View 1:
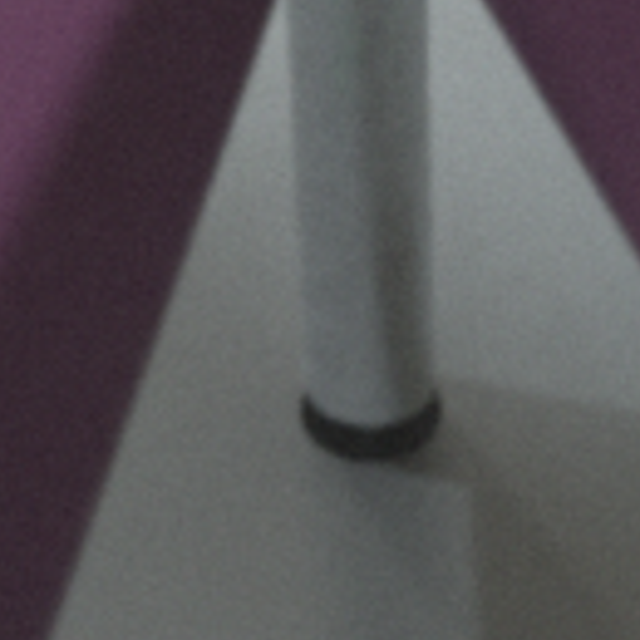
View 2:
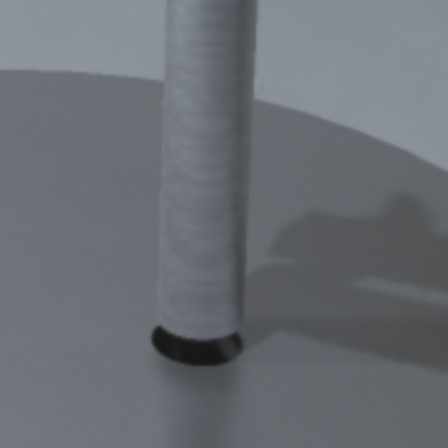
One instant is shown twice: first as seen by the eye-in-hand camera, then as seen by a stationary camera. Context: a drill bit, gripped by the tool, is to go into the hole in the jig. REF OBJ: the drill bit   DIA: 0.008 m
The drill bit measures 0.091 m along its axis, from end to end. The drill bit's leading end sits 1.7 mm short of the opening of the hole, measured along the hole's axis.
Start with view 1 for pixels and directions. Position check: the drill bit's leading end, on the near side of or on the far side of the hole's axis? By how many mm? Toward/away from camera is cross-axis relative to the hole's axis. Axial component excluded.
near side, 0.1 mm
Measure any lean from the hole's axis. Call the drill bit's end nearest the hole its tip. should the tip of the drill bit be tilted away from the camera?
yes
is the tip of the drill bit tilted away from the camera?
no
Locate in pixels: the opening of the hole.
(370, 408)
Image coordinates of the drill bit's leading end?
(370, 389)
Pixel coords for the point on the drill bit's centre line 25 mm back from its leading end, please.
(357, 36)
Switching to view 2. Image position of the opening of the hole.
(197, 341)
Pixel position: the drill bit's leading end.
(200, 326)
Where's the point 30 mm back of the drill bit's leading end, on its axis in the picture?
(211, 26)
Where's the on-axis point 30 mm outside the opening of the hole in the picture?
(227, 50)
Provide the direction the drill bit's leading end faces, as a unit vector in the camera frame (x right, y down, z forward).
[-0.02, 0.91, 0.42]
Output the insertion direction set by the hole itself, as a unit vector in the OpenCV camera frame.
[-0.08, 0.89, 0.46]
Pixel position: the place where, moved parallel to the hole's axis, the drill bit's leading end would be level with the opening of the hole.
(198, 341)
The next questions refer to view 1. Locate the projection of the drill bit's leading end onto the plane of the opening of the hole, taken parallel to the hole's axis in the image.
(371, 409)
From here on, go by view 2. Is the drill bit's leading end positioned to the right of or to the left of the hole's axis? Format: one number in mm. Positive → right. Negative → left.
0.1
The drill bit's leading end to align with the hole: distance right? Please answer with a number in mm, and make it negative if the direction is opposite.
-0.1
